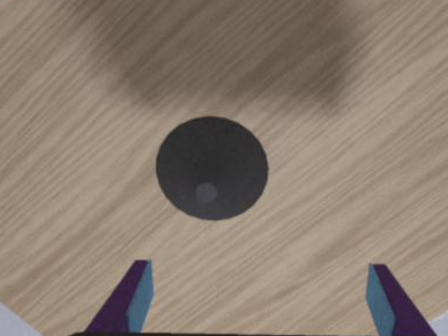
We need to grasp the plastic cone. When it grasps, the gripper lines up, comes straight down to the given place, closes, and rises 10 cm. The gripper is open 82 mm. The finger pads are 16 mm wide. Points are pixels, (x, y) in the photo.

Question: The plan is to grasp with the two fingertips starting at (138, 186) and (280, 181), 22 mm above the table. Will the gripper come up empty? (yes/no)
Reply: yes
